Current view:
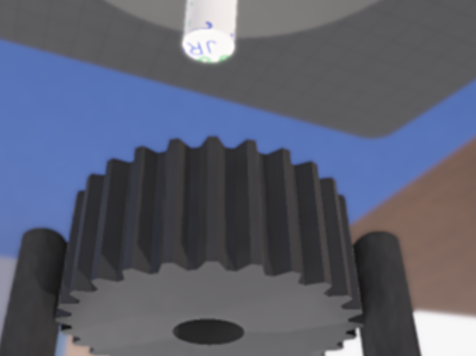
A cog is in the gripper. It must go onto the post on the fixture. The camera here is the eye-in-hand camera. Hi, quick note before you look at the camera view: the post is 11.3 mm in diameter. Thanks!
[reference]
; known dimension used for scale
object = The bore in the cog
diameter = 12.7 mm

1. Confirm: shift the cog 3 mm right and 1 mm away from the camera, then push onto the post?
Not yet. That move goes the wrong way. Tilt the cog's rear end 3° left and 13° away from the camera, pivoting on its leading end. Shift the cog 3 mm left and 1 mm away from the camera. Then guide it straight on.
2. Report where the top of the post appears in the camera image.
(208, 46)
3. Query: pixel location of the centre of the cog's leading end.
(209, 225)
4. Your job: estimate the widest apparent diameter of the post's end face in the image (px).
50 px
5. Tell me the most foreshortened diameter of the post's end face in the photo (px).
32 px
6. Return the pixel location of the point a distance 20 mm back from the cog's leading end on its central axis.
(208, 320)
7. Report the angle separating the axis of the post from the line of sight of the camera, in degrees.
53°
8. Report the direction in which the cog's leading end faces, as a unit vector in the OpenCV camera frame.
[0.02, -0.86, 0.52]
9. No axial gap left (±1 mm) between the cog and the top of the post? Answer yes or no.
No
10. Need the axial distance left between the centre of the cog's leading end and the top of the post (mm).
43 mm
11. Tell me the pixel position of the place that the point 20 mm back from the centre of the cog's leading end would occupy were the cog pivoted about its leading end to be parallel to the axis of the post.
(202, 326)
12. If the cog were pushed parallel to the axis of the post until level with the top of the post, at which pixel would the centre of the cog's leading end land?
(221, 42)
